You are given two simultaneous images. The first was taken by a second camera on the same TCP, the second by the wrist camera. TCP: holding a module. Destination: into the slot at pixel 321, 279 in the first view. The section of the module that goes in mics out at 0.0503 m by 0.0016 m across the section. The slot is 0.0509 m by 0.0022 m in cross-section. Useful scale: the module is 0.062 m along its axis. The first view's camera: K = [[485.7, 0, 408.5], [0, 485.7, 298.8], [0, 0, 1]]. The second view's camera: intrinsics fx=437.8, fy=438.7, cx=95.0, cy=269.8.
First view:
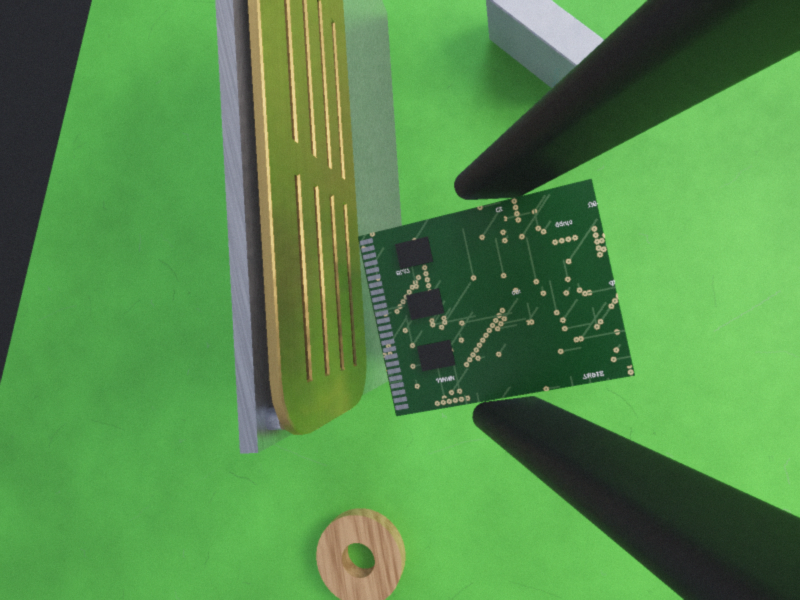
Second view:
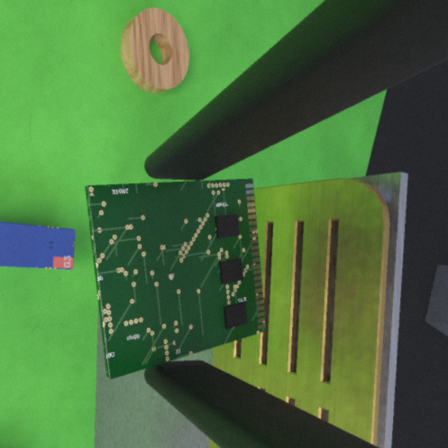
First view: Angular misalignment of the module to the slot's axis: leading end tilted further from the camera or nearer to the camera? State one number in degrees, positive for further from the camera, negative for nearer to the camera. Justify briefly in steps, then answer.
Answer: If it were straight, the module would be seen about 74° from end-on
It's seen about 75° from end-on
Its rear end leans 75 - 74 = 1° further from the camera, so its leading end points nearer to the camera
=> -1
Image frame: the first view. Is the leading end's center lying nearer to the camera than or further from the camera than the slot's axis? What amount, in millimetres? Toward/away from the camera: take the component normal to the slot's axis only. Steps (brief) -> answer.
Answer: The first view: leading end at (377, 326), slot at (321, 279)
The second view: leading end at (258, 255), slot at (295, 297)
Let g be the gap along the axis, d the offset away from the first view's camera, and s the offset downward in the first view
s ≈ 13.9 mm
In the first view it looks 13.8 mm out along the axis: 0.93 g + 0.38 d - 0.02 s = 13.8
In the second view it looks 10.1 mm out along the axis: 0.55 g + 0.83 d - 0.1 s = 10.1
Solving: g = 13.0 mm, d = 5.2 mm
=> further, 5.2 mm
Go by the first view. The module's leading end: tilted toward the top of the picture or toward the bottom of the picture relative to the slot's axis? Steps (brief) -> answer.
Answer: Leading end at (377, 326)
50 mm back along its center line: (562, 287)
If it were straight, that would be at (567, 313)
The difference has a component of 26.3 px toward the top of the picture
At about 3.93 px/mm, that's 26.3 / 3.93 = 6.7 mm
Its rear end leans asin(6.7 / 50) = 8° that way, so its leading end points toward the bottom of the picture
=> down
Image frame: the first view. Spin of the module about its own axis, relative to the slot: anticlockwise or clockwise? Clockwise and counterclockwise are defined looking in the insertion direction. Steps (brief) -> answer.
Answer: Across its leading end, its midline runs from (358, 238) to (396, 413)
Matched to the slot, that would run from (360, 239) to (394, 415)
So it's rolled about 3° anticlockwise
=> anticlockwise
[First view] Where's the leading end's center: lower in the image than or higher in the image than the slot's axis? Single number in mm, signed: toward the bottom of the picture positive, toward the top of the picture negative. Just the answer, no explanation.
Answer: 13.9
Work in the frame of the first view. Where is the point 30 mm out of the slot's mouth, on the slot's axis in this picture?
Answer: (430, 269)
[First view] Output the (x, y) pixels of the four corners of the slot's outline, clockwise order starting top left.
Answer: (314, 185), (317, 187), (328, 373), (325, 374)
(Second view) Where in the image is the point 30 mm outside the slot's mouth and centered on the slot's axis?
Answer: (235, 300)
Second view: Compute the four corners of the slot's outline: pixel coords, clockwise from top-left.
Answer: (296, 221), (302, 221), (295, 373), (289, 371)
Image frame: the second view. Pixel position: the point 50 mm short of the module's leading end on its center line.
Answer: (135, 277)
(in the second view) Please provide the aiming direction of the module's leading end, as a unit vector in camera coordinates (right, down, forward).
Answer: [0.85, -0.13, 0.51]
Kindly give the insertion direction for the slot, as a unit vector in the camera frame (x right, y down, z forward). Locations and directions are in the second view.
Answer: [0.85, 0.00, 0.53]
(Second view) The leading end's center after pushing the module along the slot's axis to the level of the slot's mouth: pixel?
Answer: (282, 256)
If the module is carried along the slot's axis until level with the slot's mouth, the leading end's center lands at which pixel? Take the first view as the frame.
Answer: (332, 329)
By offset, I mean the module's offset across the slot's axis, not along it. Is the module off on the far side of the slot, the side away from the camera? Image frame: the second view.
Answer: Yes
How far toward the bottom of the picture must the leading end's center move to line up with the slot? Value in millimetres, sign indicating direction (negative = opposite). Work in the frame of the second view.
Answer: 14.1
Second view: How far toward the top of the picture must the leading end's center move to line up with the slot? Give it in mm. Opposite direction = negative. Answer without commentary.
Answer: -14.1
